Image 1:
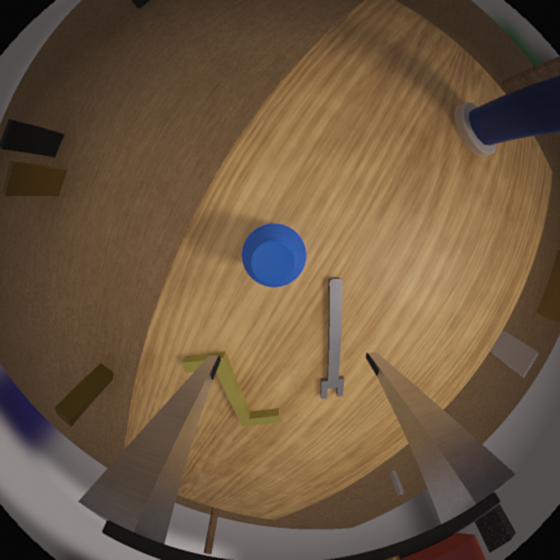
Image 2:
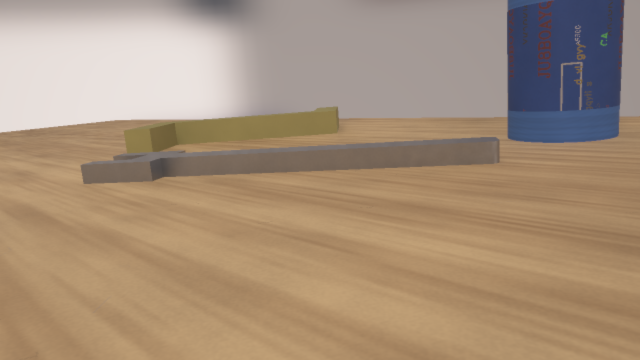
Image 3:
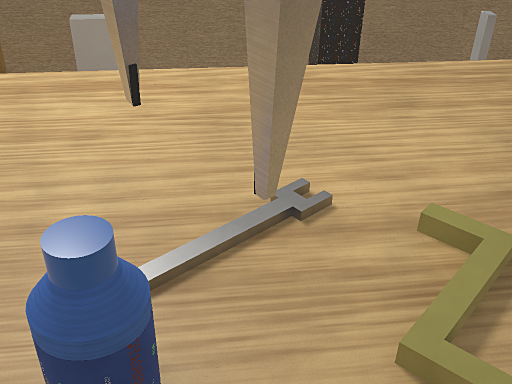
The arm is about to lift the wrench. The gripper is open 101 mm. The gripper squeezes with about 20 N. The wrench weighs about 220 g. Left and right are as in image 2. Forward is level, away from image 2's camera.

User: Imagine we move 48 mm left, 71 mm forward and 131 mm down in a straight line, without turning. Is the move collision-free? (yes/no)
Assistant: no
